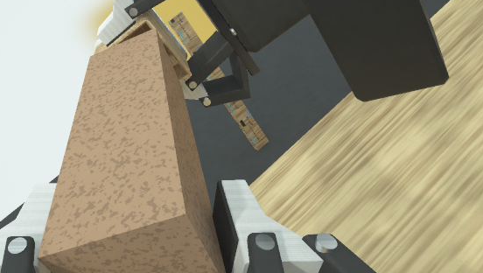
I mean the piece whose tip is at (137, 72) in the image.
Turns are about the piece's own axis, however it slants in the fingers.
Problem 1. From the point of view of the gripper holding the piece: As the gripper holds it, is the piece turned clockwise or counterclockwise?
counterclockwise
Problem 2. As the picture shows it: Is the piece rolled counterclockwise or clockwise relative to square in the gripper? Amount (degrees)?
counterclockwise, 23°
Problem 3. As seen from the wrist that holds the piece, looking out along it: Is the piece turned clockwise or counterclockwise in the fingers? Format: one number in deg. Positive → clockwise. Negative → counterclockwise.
-23
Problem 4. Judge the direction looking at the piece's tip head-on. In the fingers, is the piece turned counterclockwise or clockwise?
clockwise
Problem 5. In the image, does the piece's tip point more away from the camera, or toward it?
away
